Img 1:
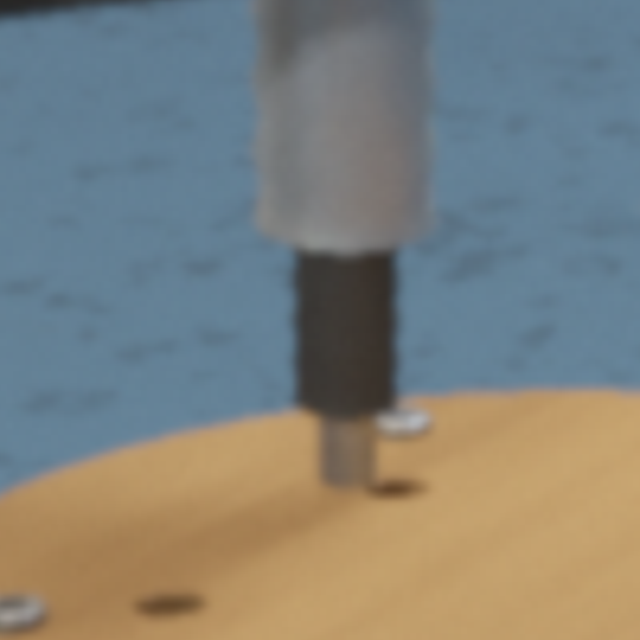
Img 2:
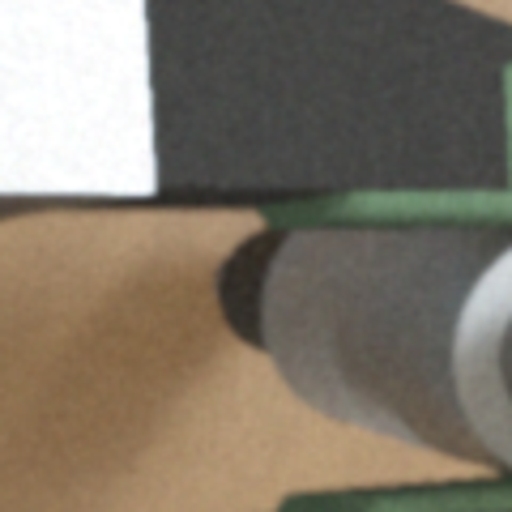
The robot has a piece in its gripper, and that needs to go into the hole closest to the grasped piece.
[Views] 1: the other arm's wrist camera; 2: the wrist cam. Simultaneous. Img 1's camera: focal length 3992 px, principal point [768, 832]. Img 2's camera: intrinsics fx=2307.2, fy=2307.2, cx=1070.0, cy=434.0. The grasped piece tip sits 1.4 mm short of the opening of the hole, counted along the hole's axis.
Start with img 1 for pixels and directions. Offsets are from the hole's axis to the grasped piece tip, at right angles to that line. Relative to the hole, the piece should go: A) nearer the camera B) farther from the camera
B
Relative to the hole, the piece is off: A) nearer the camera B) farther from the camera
A
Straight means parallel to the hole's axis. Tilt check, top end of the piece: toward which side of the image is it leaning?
Right
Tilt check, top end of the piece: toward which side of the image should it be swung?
Left
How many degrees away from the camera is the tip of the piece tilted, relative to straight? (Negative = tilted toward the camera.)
6°
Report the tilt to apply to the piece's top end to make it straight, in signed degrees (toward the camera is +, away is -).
-6°
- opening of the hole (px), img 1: [396, 488]
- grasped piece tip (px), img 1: [347, 478]
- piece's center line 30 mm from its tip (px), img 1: [344, 31]
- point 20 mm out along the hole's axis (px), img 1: [380, 189]
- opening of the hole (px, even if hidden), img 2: [294, 254]
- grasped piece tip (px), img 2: [245, 282]
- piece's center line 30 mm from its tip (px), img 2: [485, 336]
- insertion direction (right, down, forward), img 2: [-0.60, -0.03, 0.80]
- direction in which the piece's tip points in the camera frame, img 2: [-0.64, -0.13, 0.76]
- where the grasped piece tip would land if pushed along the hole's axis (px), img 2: [237, 282]
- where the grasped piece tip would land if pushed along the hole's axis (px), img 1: [348, 498]
